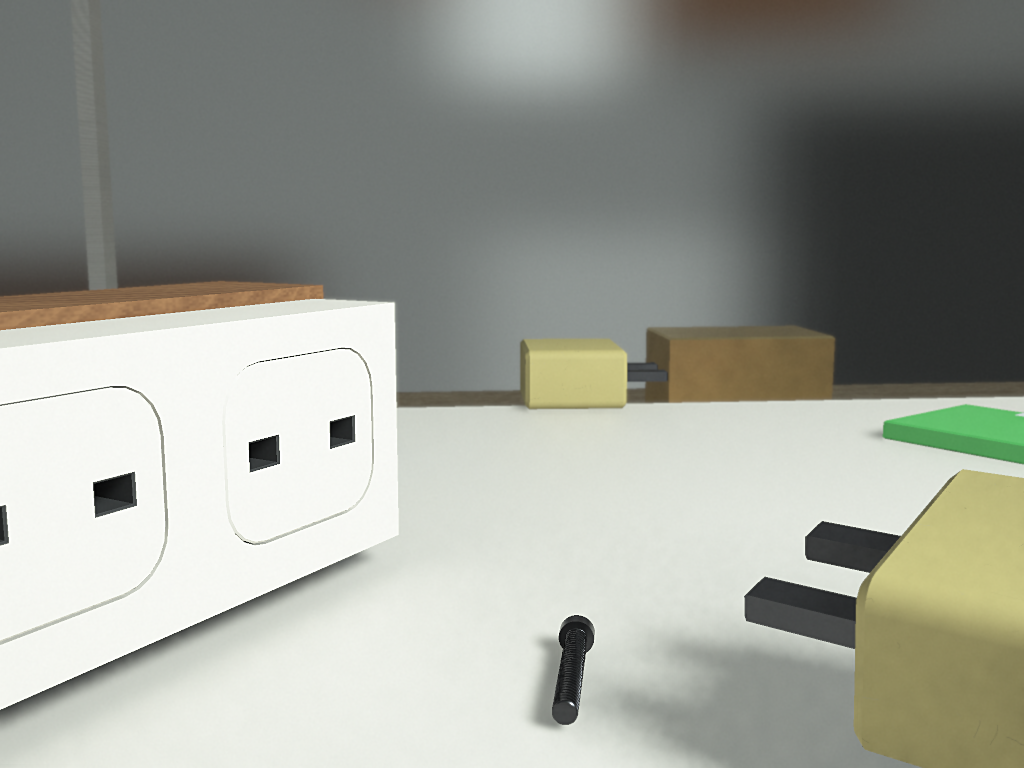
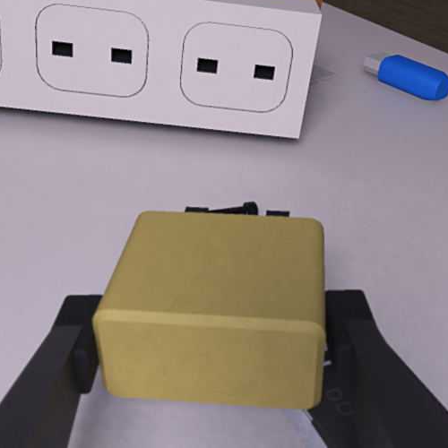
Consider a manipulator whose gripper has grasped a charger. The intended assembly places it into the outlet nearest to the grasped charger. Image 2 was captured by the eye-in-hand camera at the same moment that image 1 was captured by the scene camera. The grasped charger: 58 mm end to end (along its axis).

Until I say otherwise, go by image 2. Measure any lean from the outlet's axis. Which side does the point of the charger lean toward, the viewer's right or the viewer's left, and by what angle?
The viewer's right, 7°

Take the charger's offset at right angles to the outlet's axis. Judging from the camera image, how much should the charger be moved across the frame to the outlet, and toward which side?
1.0 mm toward the right

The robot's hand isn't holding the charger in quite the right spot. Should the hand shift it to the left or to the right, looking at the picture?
It should shift it to the right.

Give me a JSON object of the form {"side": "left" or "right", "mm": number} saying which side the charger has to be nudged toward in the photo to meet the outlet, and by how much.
{"side": "right", "mm": 1.0}

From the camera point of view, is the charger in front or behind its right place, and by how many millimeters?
Behind, 9.0 mm

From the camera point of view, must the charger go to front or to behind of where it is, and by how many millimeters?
To front, 9.0 mm

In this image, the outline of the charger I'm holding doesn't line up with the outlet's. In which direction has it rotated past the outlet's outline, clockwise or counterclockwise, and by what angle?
Counterclockwise, 8°.

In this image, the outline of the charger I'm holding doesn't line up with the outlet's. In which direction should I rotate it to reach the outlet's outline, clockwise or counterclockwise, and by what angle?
Clockwise, 8°.
